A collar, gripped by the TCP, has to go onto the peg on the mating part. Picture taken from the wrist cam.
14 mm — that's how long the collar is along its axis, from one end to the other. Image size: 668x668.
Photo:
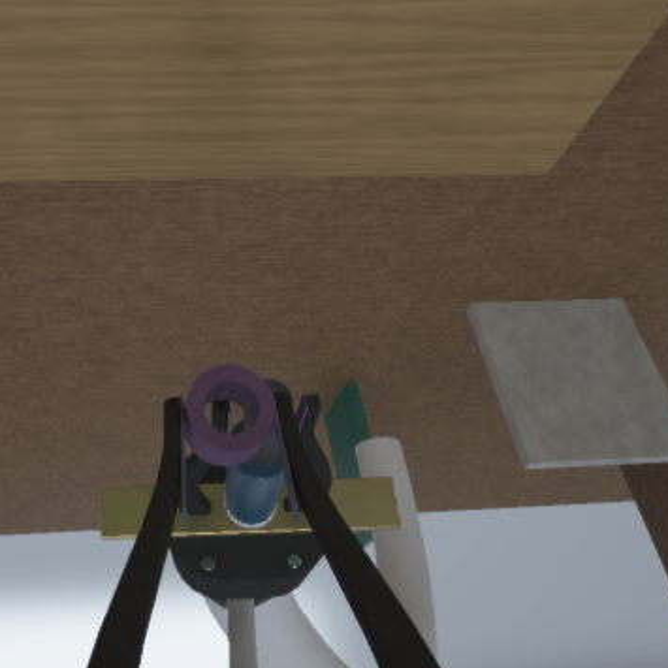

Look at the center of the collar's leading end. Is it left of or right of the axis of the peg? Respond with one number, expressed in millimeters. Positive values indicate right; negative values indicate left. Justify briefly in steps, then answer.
Leading end at (223, 424), peg at (269, 401)
Gap along the axis ≈ 1.4 mm
Pushed straight on, it lands at (223, 426)
Its miss has a component of 42.8 px left
Scale that way ≈ 4.05 px/mm
Offset = 42.8 / 4.05 = 10.6 mm
=> -10.6

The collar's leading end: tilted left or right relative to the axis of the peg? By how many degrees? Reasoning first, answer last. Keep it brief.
Leading end at (223, 424)
10 mm back along its center line: (229, 412)
If it were straight, that would be at (223, 410)
The difference has a component of 5.4 px right
At about 4.3 px/mm, that's 5.4 / 4.3 = 1.3 mm
Its tail end leans asin(1.3 / 10) = 7° that way, so its leading end points left
=> 7° left

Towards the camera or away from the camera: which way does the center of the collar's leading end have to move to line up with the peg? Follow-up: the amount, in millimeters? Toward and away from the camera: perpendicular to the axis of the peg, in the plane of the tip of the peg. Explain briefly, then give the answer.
Leading end at (223, 424), peg at (269, 401)
Gap along the axis ≈ 1.4 mm
Pushed straight on, it lands at (223, 426)
Its miss has a component of 31.8 px towards the camera
Scale that way ≈ 3.82 px/mm
Offset = 31.8 / 3.82 = 8.3 mm
=> 8.3 mm away

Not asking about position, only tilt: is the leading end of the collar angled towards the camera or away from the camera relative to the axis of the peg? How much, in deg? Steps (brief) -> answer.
If it were straight, the collar would be seen about 19° from end-on
It's seen about 19° from end-on
Its tail end leans 19 - 19 = 0°
=> 0°

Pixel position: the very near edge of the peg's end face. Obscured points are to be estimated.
(267, 423)

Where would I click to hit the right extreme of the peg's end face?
(293, 404)
